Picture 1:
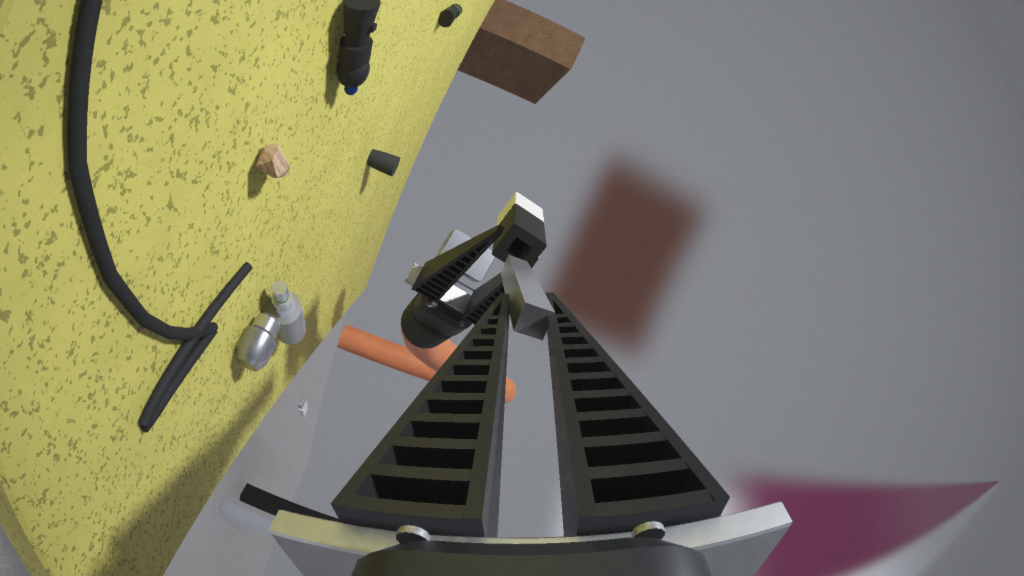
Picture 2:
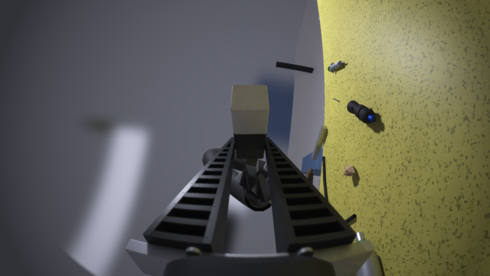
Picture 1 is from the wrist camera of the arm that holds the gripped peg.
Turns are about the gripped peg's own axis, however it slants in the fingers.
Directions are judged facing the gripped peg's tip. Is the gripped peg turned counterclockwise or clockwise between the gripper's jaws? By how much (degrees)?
23° counterclockwise

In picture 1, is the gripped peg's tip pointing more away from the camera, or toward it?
away
